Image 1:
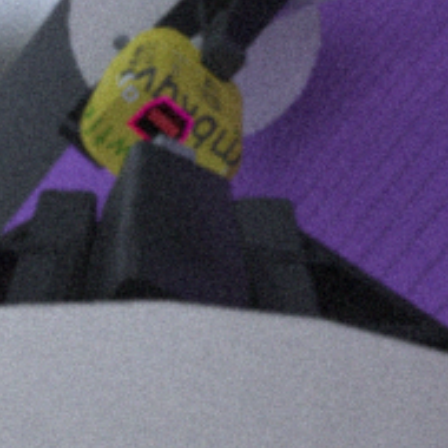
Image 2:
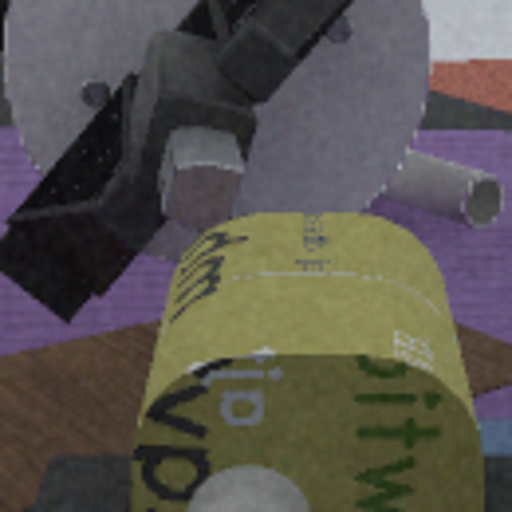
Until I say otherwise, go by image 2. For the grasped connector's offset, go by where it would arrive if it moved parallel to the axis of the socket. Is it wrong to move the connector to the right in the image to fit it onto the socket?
No
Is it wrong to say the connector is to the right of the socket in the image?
Yes
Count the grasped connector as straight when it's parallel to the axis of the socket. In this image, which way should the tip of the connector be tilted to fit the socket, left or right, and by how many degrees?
Left, 9 degrees
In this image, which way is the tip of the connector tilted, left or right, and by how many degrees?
Right, 9 degrees
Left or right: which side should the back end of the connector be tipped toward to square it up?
Right
